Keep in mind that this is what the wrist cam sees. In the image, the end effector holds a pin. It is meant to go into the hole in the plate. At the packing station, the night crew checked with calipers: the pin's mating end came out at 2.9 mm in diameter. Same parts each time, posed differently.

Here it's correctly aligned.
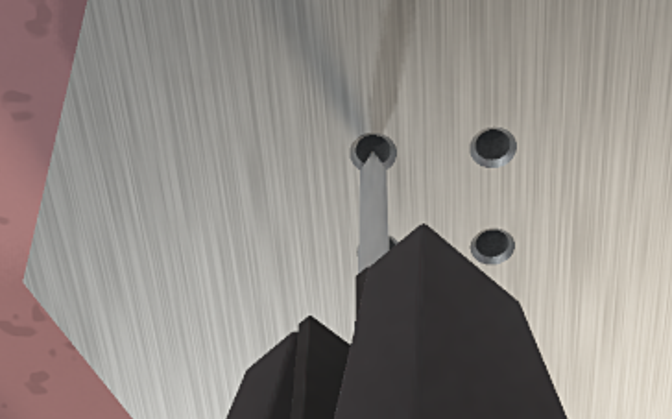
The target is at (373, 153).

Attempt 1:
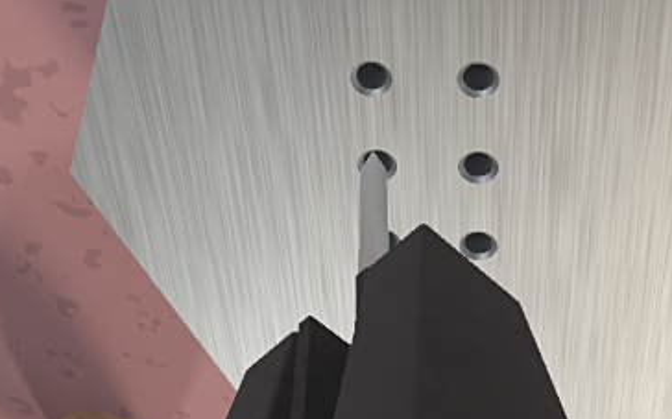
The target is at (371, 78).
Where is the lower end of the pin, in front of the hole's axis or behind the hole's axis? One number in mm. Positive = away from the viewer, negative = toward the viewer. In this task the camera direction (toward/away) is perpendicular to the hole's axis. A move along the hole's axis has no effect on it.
-2

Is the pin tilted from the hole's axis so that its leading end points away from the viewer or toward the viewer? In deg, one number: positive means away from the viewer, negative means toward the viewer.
7

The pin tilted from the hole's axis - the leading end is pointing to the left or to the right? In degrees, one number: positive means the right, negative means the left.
-5

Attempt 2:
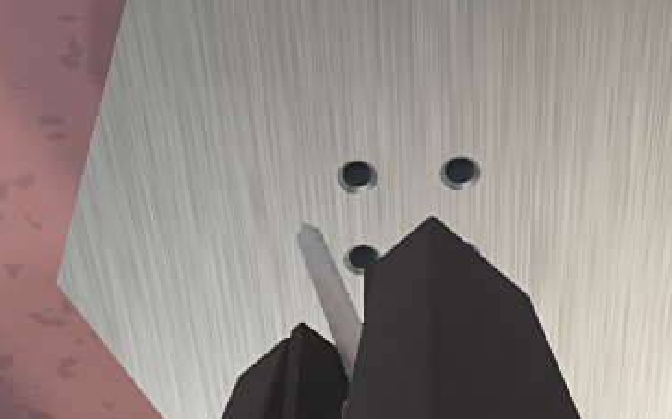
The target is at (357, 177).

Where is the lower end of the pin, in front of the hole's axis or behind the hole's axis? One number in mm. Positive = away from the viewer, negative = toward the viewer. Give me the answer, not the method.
-4

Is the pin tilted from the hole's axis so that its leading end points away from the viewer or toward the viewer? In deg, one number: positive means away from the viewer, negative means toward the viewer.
15

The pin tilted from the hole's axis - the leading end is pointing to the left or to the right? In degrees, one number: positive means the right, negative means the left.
-11

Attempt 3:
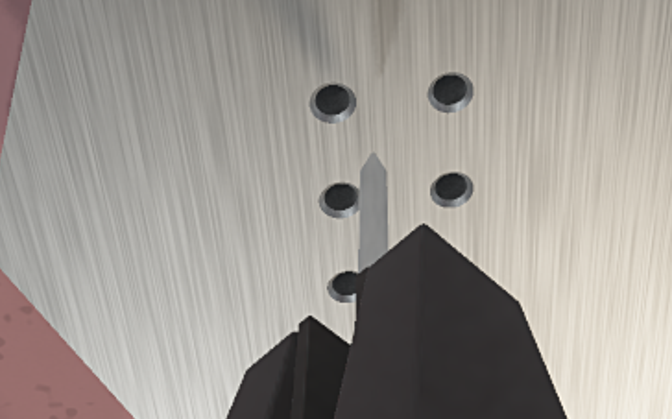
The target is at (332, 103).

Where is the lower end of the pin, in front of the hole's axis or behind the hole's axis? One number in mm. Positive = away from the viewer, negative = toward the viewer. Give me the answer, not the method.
4

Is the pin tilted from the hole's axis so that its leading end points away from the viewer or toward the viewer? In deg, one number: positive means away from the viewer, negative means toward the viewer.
3

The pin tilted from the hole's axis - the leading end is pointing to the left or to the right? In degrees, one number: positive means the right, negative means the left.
5

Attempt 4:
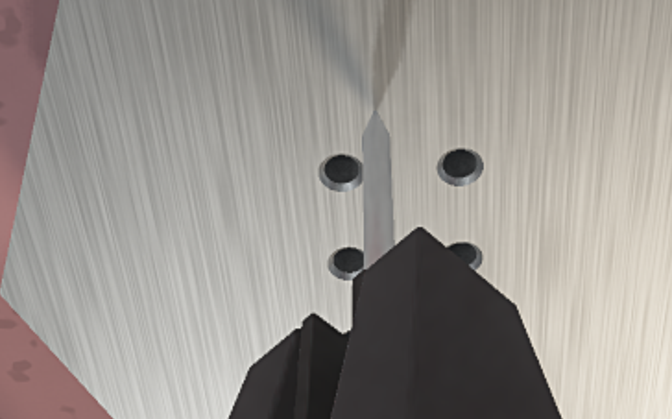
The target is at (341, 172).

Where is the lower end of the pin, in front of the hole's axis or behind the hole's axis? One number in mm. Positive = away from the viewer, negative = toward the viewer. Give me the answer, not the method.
-8

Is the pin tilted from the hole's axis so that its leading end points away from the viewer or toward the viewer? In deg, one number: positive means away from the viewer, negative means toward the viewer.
-5

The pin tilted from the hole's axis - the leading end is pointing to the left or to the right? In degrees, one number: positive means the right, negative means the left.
0

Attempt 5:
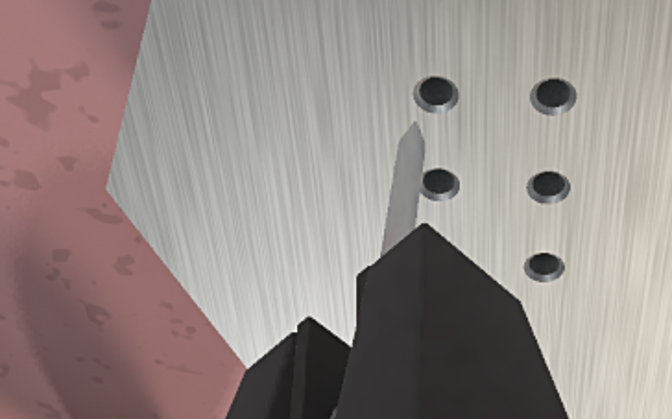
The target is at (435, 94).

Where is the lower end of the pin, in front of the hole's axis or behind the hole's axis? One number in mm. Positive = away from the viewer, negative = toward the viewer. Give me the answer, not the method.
-1

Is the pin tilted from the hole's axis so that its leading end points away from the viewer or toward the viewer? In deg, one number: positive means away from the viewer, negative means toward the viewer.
3

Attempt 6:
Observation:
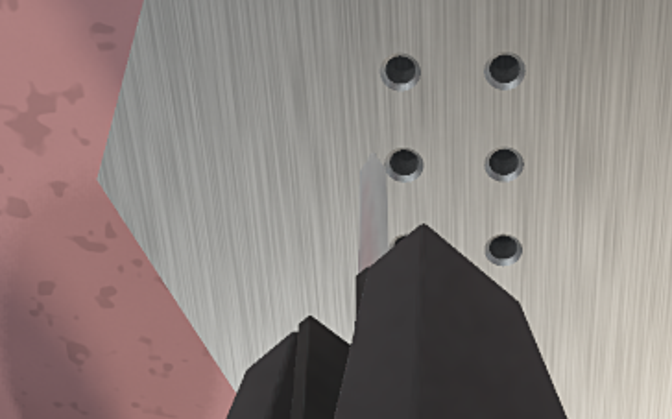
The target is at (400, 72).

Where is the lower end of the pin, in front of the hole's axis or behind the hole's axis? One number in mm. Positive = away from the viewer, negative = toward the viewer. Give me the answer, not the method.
1

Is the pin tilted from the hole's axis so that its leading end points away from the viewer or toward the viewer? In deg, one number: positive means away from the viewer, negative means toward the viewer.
-2

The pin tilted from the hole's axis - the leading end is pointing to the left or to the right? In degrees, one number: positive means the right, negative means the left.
-5

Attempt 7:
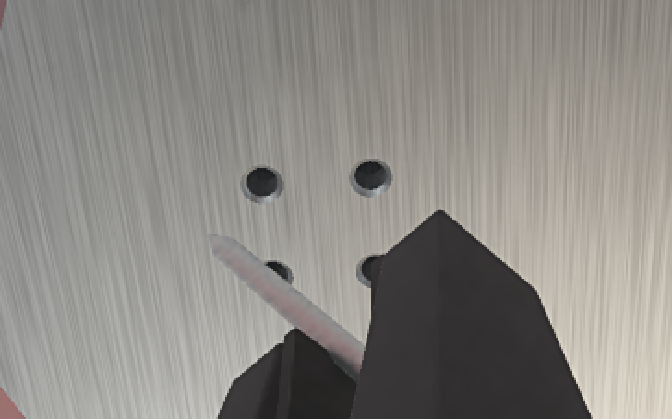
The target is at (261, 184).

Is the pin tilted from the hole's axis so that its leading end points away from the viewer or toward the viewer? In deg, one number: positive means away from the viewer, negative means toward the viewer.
12

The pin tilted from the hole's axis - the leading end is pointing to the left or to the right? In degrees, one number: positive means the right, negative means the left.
-27
